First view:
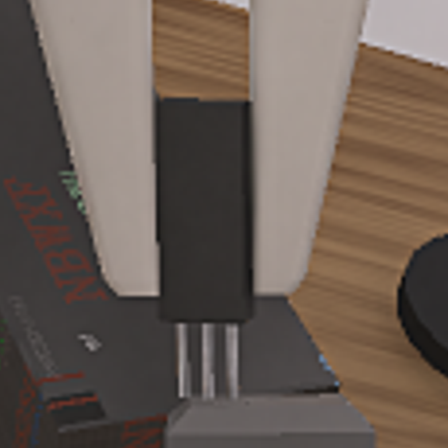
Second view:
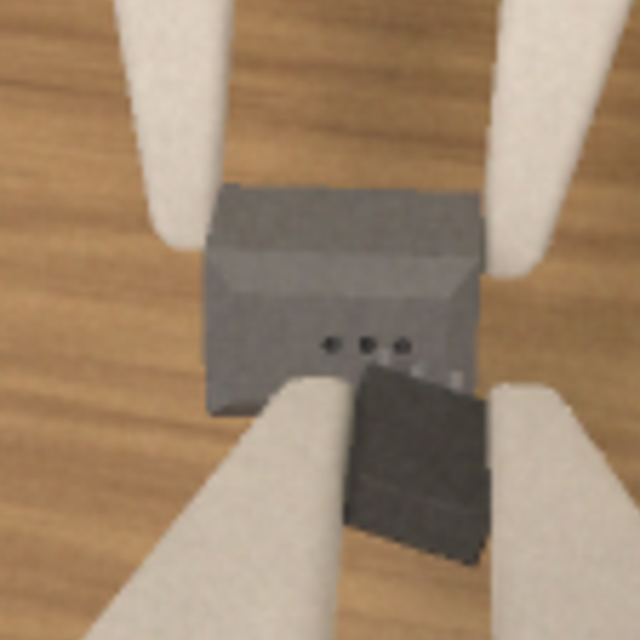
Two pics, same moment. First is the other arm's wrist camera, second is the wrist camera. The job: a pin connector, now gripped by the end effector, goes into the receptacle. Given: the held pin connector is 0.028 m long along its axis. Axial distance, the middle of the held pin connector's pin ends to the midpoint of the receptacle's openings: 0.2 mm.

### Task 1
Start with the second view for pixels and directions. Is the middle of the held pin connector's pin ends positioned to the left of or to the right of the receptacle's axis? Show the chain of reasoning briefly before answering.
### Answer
Tip at x=419, y=365, receptacle at x=367, y=347
Gap along the axis ≈ 0.2 mm
Pushed straight in, it lands at x=419, y=364
Its miss has a component of 53.1 px to the right
Scale that way ≈ 13.97 px/mm
Offset = 53.1 / 13.97 = 3.8 mm
So: Right
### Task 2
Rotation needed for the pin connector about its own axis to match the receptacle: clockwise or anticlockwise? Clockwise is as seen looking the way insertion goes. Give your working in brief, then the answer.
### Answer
Across its tip, its midline runs from x=380, y=352 to x=459, y=378
Matched to the receptacle, that would run from x=377, y=364 to x=461, y=366
So it's rolled about 18° clockwise
So: Anticlockwise
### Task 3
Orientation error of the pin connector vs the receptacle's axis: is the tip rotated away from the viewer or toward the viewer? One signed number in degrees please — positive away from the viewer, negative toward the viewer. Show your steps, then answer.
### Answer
If it were straight, the pin connector would be seen about 24° from end-on
It's seen about 20° from end-on
Its rear end leans 24 - 20 = 4° toward the viewer, so its tip points away from the viewer
So: 4
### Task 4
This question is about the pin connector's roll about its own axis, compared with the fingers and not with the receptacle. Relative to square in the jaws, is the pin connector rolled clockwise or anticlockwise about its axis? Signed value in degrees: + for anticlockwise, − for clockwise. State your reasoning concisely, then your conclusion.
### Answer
Across its tip, its midline runs from x=380, y=352 to x=459, y=378
Square in the fingers, that would run from x=377, y=364 to x=461, y=366
So it's rolled about 18° clockwise
So: -18
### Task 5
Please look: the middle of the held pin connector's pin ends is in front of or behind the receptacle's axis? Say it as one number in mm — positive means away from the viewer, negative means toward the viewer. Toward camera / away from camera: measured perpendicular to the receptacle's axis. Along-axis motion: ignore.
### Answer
1.1
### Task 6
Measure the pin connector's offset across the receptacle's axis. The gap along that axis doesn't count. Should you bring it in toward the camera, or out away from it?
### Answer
In toward the camera
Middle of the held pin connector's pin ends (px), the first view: x=208, y=397
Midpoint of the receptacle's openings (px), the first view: x=247, y=401
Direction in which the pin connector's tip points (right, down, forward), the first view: [0.00, 0.96, 0.28]
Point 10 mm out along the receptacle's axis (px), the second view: x=362, y=406
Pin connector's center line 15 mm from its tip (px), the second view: x=419, y=442
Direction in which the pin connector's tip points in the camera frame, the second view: [0.00, -0.33, 0.94]
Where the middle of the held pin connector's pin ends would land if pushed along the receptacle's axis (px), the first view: x=208, y=400
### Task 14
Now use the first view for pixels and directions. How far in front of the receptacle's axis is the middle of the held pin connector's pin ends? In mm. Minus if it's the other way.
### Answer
-1.1
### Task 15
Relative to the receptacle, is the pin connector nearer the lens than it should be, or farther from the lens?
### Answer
Farther
